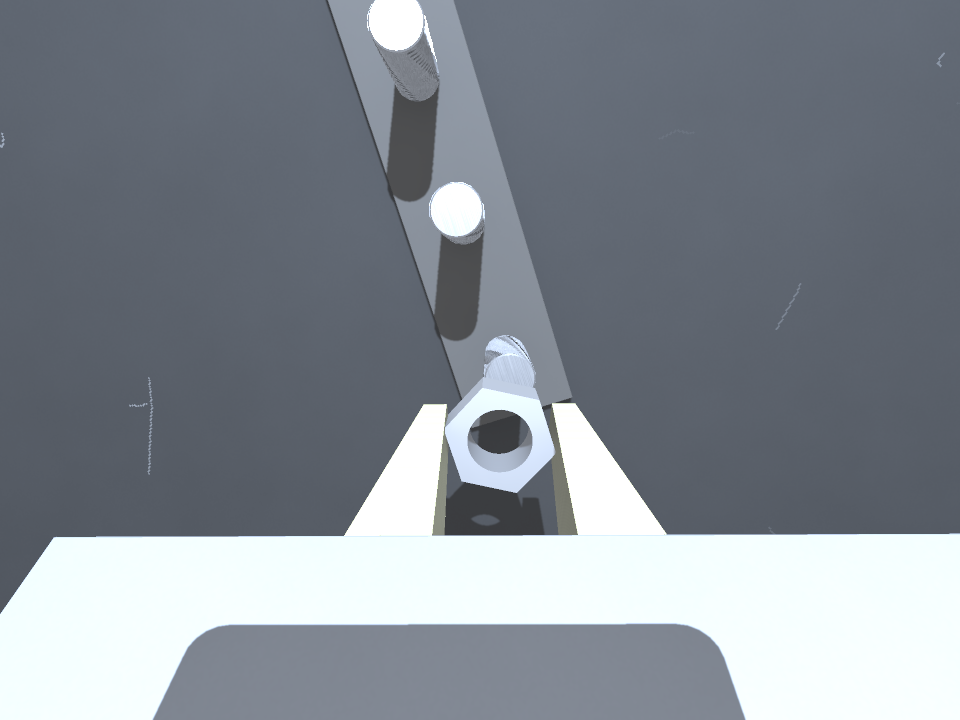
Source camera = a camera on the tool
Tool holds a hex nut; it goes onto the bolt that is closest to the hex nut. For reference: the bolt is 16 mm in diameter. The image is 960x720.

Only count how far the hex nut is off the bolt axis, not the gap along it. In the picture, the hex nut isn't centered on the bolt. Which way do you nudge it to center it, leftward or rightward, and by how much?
Rightward, 3.4 mm
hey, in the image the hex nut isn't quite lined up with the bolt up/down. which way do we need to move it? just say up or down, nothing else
up
